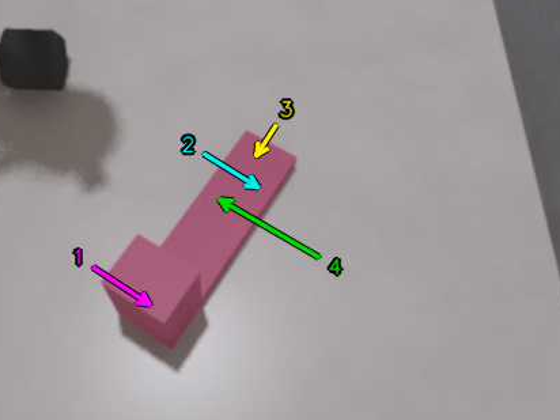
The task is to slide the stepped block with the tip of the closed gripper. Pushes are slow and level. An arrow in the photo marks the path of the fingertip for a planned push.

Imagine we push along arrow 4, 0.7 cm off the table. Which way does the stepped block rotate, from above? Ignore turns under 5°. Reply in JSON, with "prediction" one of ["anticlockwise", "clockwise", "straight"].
{"prediction": "anticlockwise"}
